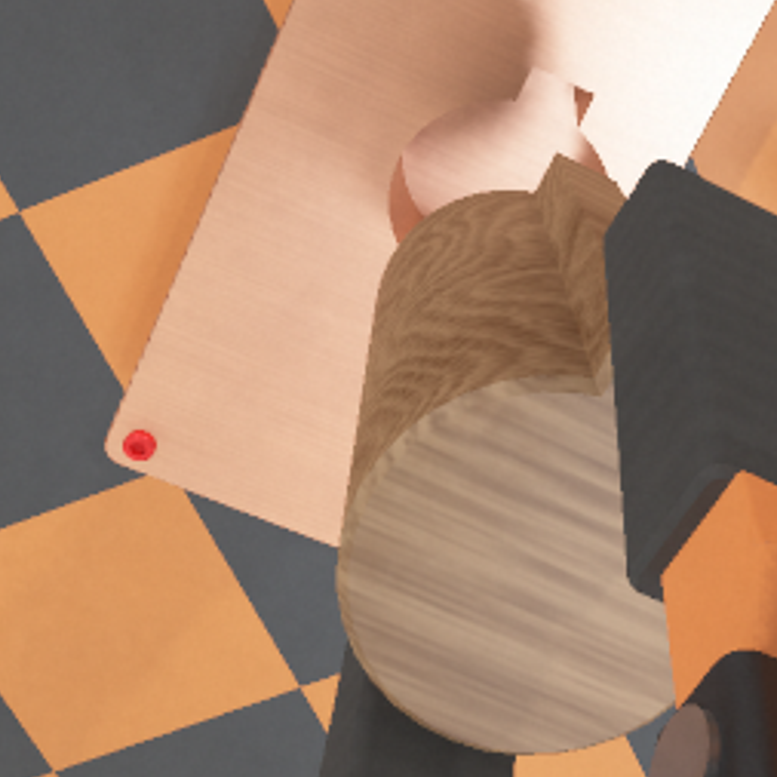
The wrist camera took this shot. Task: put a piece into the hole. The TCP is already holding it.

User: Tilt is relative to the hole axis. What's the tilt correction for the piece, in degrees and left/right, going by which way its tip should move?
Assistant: 4° right

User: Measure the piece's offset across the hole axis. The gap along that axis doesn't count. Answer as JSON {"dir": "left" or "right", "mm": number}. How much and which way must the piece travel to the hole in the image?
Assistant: {"dir": "left", "mm": 1.6}

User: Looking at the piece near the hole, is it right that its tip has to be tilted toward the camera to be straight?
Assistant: Yes

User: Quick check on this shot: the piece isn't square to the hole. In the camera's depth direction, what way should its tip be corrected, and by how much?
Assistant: Toward the camera, 8°

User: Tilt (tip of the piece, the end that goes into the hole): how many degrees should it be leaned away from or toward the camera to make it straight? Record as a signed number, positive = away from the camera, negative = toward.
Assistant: -8°

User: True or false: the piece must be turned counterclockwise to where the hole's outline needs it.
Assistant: True

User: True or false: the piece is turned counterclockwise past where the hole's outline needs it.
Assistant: False
